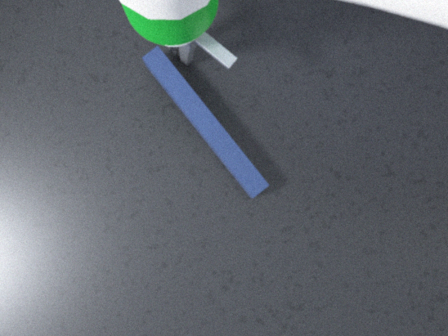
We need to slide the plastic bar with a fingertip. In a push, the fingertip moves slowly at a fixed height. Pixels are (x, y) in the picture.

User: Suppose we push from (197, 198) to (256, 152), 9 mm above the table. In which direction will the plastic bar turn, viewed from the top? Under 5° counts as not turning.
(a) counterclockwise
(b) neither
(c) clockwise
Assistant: a

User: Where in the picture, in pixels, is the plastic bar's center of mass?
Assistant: (205, 123)

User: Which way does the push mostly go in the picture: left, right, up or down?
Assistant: right
